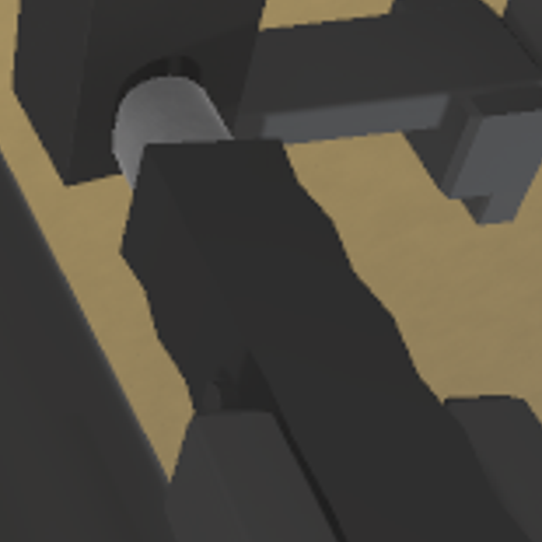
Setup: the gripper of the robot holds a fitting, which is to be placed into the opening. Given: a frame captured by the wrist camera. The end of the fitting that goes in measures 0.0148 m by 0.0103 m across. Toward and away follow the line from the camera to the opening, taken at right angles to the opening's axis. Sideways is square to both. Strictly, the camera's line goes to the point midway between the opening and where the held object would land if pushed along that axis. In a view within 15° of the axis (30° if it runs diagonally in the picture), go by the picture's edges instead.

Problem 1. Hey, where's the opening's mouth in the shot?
x=156, y=99
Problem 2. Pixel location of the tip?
x=157, y=120
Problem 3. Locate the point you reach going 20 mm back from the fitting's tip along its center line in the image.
x=233, y=263
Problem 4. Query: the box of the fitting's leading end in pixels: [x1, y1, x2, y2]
[113, 76, 202, 163]
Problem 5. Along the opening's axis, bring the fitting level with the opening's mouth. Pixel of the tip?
x=143, y=98
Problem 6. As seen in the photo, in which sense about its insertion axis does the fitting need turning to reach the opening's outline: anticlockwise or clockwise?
anticlockwise
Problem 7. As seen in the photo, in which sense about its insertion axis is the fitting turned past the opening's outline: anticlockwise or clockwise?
clockwise
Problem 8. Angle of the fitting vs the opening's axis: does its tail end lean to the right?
no
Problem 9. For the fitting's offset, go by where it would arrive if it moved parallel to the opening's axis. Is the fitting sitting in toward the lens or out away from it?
in
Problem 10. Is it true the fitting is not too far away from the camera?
Yes
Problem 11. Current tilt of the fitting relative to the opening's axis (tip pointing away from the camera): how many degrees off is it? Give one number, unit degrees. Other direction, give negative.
+9
